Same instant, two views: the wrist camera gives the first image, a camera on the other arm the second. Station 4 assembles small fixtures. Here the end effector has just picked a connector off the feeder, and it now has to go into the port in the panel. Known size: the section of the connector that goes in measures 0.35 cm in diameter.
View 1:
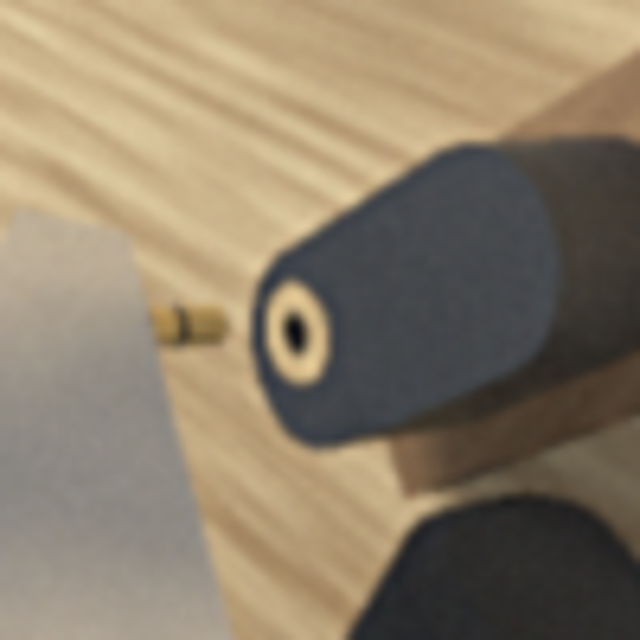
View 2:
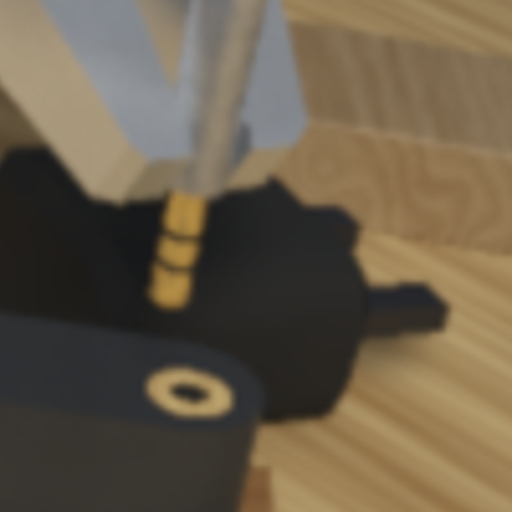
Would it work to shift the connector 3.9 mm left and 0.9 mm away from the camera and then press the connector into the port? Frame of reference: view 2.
Not yet. That move goes the wrong way. Tilt the connector's rear end 4.8 degrees away from the camera, pivoting on its tip. Shift the connector 3.9 mm right and 0.9 mm away from the camera. Then slide it straight in.
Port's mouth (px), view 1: [296, 333]
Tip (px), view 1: [222, 325]
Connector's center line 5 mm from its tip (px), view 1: [171, 327]
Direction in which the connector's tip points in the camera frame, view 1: [0.86, 0.07, 0.50]
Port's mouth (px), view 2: [189, 393]
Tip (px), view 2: [167, 300]
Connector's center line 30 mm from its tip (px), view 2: [223, 29]
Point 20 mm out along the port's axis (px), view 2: [223, 218]
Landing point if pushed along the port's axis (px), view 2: [151, 390]
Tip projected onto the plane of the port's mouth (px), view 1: [318, 312]
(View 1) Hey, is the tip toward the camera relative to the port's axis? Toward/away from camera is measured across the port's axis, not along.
Yes
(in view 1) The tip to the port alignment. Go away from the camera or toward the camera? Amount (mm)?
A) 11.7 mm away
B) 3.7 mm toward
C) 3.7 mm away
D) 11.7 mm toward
C
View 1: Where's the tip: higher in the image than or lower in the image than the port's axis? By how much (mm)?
Higher, 1.6 mm
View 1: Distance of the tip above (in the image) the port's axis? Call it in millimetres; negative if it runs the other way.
1.6
